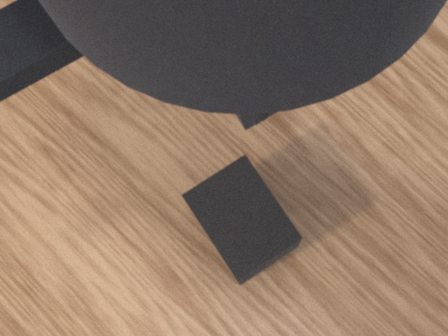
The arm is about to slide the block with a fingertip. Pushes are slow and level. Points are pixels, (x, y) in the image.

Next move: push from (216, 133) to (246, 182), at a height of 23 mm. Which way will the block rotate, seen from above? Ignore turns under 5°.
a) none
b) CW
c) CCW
b
